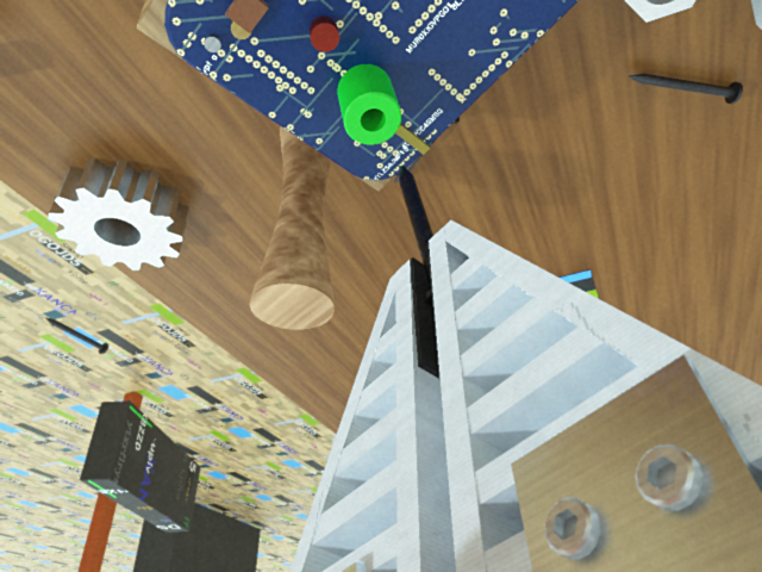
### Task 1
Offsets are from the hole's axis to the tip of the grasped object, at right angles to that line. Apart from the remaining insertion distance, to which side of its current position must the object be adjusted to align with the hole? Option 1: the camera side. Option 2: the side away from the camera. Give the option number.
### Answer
2
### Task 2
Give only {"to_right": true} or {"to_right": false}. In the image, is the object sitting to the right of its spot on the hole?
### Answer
{"to_right": true}
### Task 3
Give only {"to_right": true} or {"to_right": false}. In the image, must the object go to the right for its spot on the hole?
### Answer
{"to_right": false}
